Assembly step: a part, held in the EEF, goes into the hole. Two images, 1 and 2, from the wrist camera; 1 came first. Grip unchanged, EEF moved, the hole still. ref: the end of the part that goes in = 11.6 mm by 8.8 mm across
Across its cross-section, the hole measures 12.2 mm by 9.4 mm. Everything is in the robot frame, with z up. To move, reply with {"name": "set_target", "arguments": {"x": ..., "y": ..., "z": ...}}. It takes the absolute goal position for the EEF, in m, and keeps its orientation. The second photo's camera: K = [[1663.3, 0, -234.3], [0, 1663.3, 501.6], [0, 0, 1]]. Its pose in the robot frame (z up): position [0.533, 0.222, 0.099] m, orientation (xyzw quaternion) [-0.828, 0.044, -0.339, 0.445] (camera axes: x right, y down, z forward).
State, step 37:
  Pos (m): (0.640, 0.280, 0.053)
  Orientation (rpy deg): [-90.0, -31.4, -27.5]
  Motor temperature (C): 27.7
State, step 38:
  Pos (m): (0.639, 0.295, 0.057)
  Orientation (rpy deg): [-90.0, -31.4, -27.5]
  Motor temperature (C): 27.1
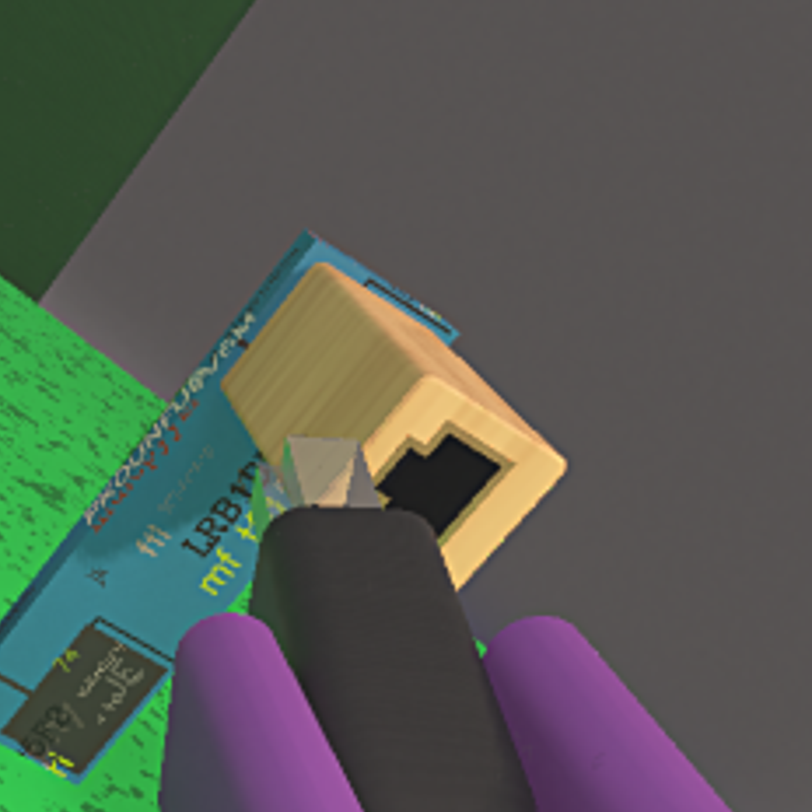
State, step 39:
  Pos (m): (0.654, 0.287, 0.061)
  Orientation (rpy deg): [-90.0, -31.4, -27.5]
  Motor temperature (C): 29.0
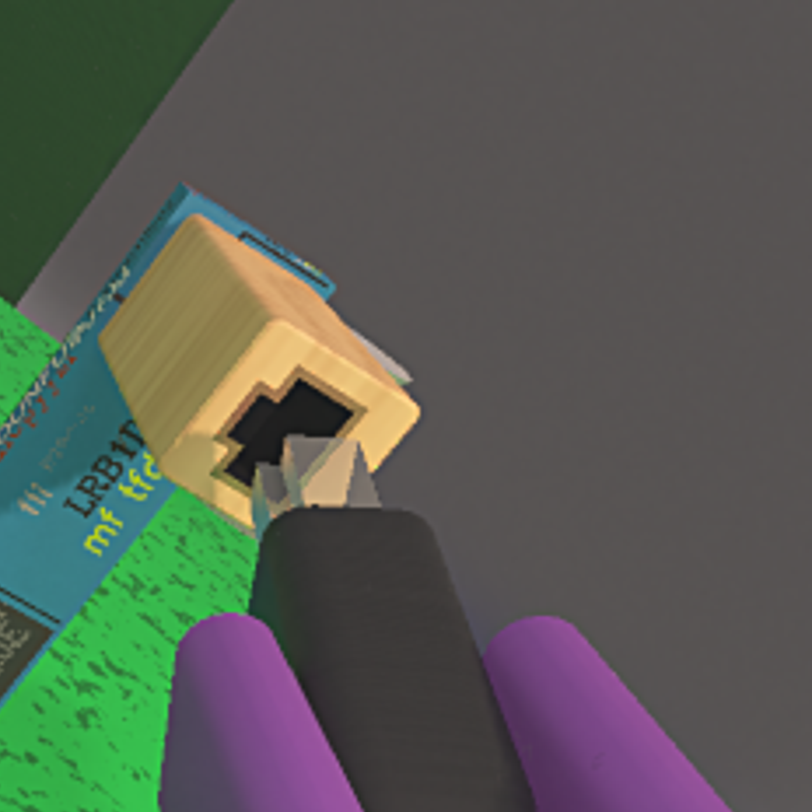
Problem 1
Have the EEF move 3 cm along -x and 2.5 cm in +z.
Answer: {"name": "set_target", "arguments": {"x": 0.624, "y": 0.287, "z": 0.086}}

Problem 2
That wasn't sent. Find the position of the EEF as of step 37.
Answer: (0.640, 0.280, 0.053)

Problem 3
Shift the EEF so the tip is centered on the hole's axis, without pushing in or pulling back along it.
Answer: {"name": "set_target", "arguments": {"x": 0.655, "y": 0.287, "z": 0.061}}
